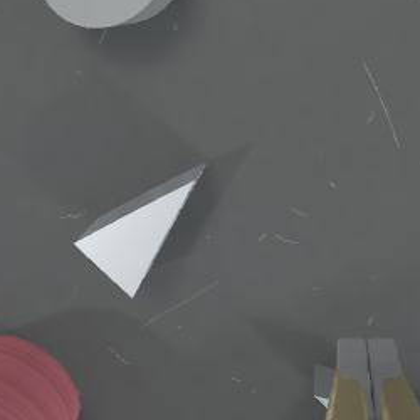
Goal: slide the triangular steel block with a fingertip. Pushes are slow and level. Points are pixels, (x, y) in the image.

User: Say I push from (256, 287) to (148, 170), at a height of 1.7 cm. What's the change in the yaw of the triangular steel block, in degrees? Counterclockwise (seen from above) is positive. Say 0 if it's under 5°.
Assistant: 45
